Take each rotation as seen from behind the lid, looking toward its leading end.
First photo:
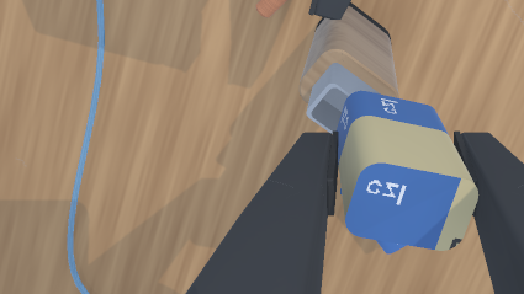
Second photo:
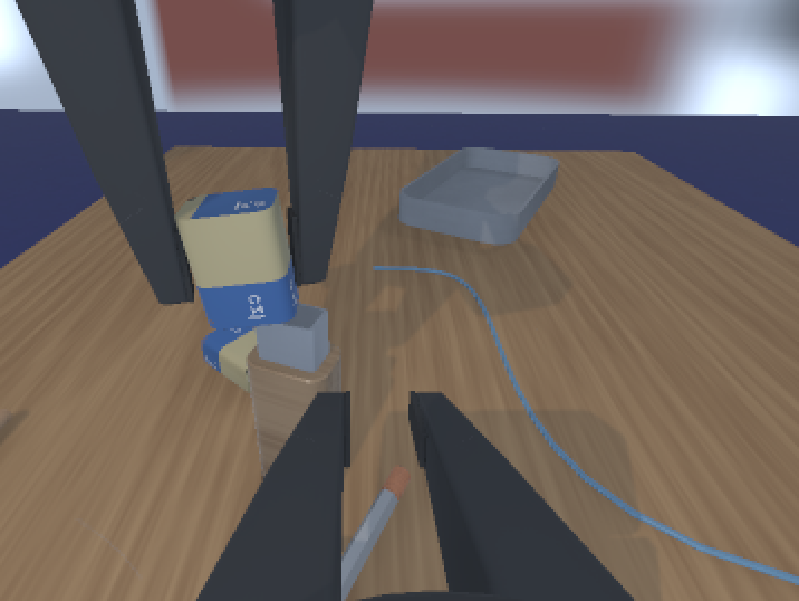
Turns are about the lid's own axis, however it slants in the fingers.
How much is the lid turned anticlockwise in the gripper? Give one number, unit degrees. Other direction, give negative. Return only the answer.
-16

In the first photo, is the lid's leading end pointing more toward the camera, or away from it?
Away
